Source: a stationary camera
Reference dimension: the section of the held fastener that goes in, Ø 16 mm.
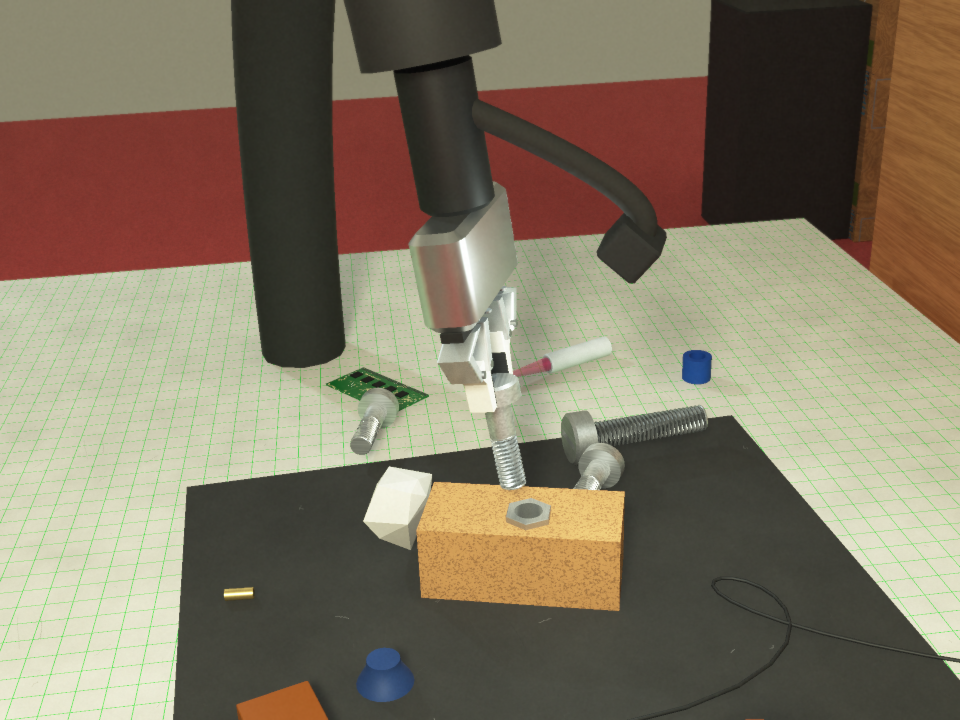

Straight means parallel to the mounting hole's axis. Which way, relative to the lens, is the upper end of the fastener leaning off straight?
Away from the lens
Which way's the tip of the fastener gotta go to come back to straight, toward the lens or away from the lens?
Away
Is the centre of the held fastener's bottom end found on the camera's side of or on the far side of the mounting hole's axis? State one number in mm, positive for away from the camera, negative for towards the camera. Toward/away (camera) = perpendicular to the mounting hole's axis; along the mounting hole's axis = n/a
8.0
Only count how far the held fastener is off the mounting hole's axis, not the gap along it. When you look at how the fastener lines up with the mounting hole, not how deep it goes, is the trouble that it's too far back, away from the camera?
Yes
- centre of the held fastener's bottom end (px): (513, 484)
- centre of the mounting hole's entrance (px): (528, 510)
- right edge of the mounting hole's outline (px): (542, 510)
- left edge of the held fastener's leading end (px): (501, 487)
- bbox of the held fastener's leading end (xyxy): [501, 479, 525, 490]
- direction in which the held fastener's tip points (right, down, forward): [0.20, 0.94, 0.29]
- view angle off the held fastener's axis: 66.9°
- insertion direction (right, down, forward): [0.04, 0.90, 0.43]
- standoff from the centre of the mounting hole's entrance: 13.0 mm
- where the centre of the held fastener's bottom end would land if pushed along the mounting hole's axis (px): (513, 503)
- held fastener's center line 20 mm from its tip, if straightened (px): (512, 455)
